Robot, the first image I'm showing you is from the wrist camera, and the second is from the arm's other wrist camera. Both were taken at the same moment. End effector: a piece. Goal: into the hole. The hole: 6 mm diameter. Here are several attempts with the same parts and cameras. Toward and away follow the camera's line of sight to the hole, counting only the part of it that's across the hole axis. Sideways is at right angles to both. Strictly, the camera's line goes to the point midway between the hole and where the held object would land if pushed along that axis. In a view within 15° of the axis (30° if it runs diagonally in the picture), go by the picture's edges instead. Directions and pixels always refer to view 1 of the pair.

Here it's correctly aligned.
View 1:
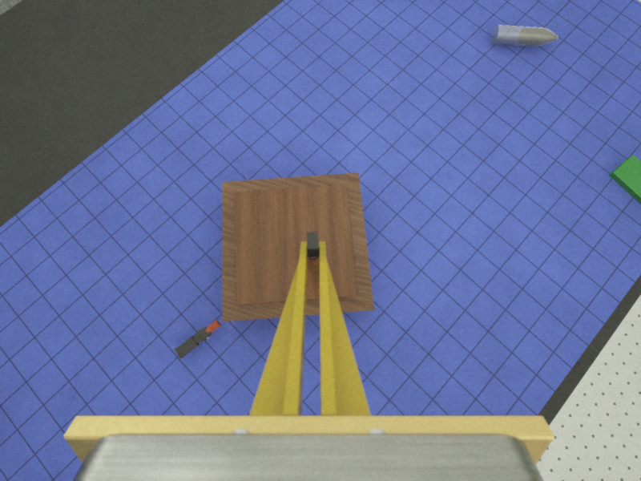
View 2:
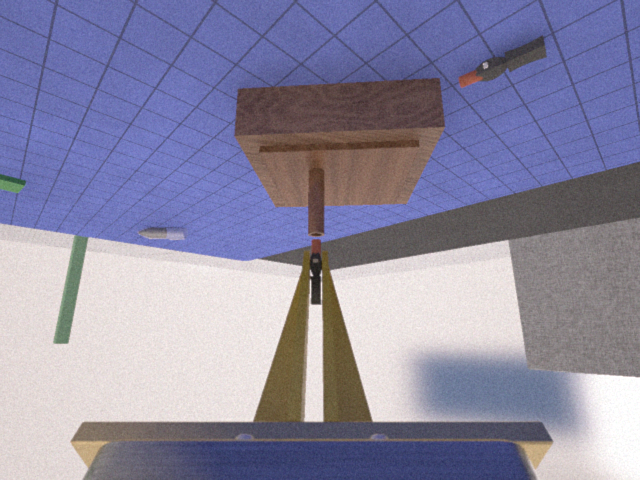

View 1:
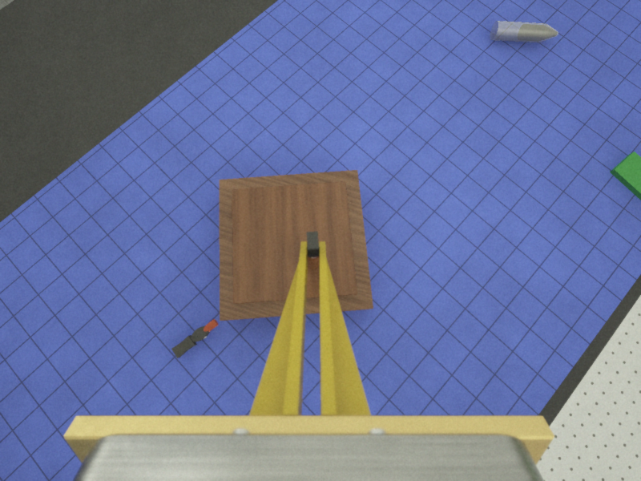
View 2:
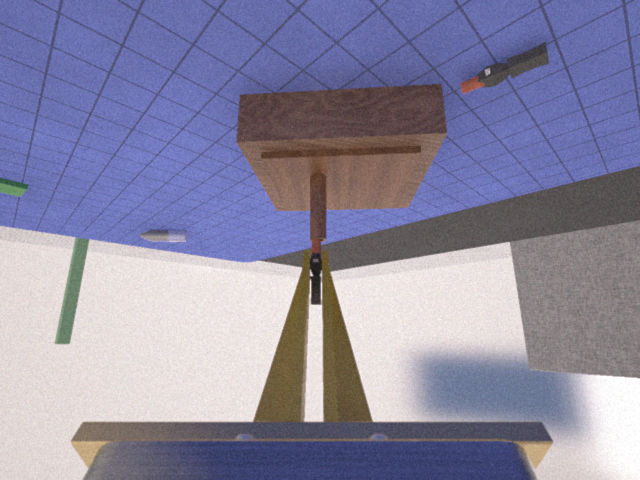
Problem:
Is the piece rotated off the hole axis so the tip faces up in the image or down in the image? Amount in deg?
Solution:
0 degrees

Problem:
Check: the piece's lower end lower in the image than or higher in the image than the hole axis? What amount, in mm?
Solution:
0.8 mm lower

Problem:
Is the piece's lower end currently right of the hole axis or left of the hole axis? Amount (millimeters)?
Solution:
1.0 mm right
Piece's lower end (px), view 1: [313, 253]
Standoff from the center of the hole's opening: 0.2 mm

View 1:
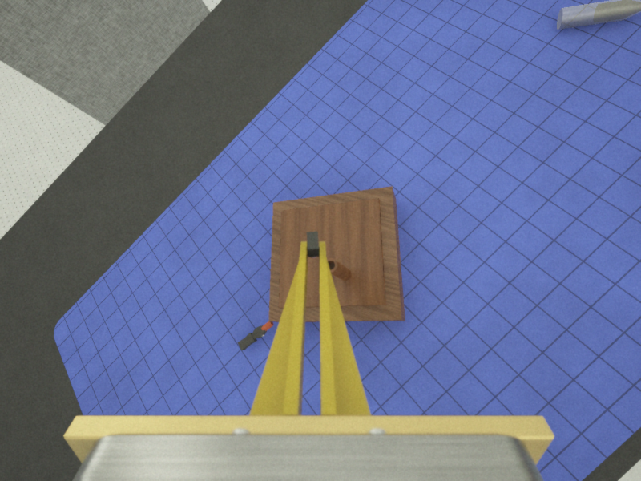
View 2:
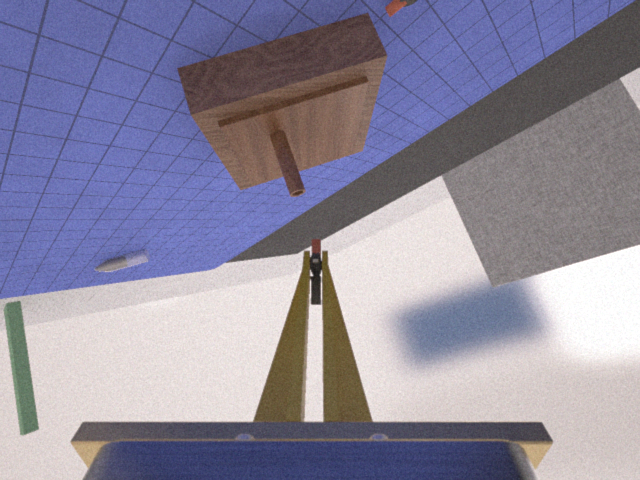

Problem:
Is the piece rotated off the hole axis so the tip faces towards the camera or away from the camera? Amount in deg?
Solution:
17 degrees away

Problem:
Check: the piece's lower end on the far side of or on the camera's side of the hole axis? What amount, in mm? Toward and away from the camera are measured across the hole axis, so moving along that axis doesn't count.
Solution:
1.7 mm to the far side

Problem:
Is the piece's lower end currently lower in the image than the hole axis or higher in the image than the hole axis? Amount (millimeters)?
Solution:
0.6 mm higher
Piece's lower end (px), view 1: [313, 253]
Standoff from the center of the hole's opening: 28.1 mm

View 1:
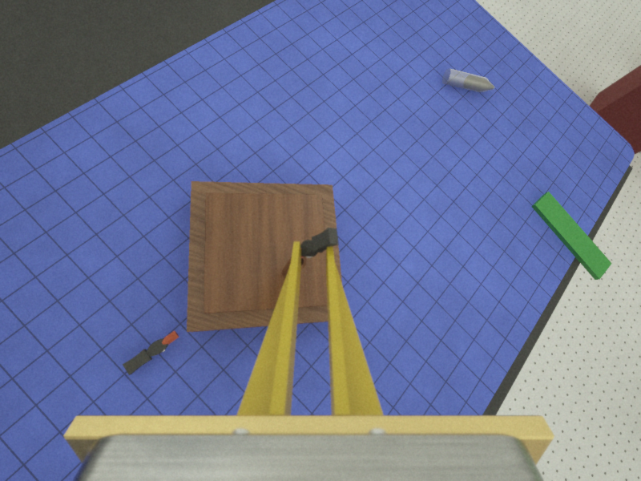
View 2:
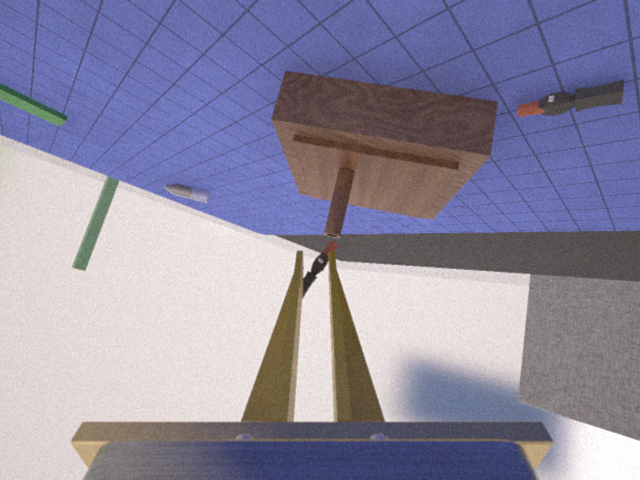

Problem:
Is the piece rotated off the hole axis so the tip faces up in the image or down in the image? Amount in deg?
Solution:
5 degrees down

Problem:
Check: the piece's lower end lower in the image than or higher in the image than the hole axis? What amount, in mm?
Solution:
2.3 mm higher

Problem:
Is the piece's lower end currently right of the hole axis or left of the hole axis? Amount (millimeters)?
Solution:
2.0 mm left
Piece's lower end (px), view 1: [296, 255]
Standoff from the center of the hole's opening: 3.2 mm
